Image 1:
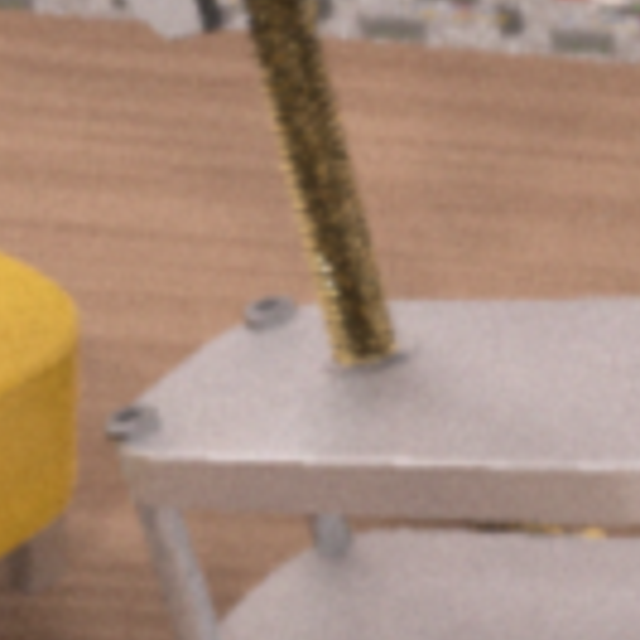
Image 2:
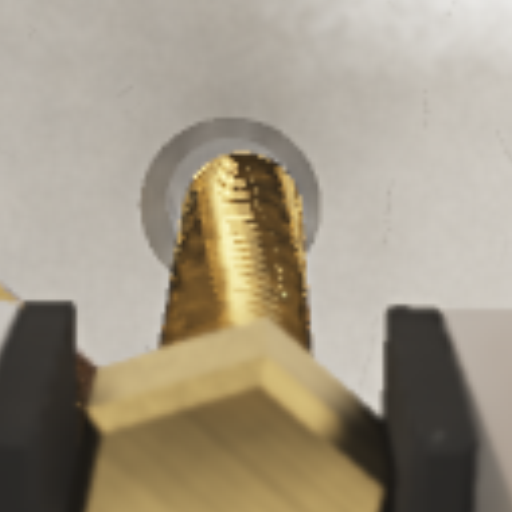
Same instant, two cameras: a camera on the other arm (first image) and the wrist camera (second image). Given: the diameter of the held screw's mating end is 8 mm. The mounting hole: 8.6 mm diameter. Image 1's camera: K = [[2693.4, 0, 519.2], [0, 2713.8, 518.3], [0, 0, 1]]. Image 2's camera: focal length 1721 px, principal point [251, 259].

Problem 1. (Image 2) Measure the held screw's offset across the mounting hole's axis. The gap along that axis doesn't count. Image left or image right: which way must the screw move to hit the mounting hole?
Image left
